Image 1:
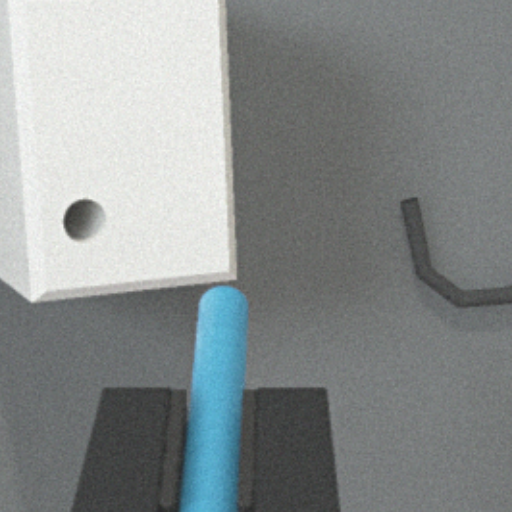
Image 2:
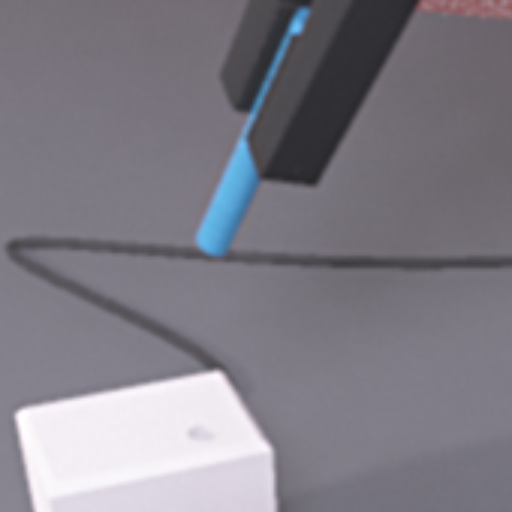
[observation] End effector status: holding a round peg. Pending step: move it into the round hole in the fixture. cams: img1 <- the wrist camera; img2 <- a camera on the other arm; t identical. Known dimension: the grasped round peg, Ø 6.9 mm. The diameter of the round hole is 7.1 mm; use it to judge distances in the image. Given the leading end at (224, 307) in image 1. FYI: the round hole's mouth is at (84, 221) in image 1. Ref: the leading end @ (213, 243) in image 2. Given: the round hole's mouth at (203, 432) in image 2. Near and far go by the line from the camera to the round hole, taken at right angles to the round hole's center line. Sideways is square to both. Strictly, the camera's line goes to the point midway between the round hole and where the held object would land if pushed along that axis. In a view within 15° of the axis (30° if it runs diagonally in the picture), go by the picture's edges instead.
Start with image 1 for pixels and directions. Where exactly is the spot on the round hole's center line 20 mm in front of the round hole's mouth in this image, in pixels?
(121, 240)
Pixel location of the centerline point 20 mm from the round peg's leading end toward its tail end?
(218, 386)
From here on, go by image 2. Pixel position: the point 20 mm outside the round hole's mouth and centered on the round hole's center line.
(196, 349)
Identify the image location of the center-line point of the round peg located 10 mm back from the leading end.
(230, 205)
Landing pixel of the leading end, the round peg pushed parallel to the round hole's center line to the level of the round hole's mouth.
(225, 405)
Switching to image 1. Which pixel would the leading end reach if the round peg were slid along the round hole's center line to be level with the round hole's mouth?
(142, 263)
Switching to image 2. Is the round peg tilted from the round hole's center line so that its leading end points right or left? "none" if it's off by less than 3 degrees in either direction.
Left
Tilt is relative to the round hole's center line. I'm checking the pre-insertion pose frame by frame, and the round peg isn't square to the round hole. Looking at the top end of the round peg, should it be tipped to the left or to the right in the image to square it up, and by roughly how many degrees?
To the left, about 23.0°
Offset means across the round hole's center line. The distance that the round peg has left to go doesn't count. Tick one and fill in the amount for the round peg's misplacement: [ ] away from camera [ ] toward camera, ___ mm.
Away from camera, 11 mm
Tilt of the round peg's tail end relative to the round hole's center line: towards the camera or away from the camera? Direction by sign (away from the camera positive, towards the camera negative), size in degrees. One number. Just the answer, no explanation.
-18.3
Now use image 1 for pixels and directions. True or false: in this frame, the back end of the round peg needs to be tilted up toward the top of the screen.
True
